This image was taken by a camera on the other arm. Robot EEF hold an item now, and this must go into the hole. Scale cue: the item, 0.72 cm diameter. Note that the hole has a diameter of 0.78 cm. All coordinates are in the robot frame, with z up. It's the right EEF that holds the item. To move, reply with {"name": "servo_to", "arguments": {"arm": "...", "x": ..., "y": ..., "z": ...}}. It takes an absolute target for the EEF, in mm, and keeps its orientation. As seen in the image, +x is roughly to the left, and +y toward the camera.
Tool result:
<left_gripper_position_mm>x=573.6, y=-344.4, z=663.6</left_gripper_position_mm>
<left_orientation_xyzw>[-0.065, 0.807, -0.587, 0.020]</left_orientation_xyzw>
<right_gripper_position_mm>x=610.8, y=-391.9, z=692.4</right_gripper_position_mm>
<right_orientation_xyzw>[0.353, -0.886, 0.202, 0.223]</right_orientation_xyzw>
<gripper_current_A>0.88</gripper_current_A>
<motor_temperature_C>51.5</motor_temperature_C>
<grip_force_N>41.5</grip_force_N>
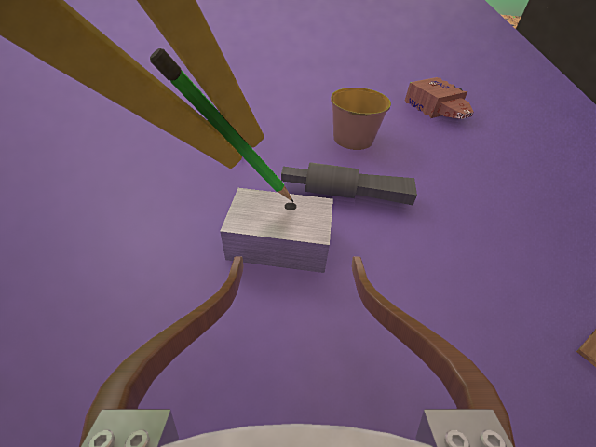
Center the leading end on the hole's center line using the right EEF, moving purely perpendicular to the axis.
{"name": "servo_to", "arguments": {"arm": "right", "x": 612.3, "y": -390.9, "z": 692.4}}
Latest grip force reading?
41.5 N
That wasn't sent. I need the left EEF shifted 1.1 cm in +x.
{"name": "servo_to", "arguments": {"arm": "left", "x": 584.6, "y": -344.4, "z": 663.6}}
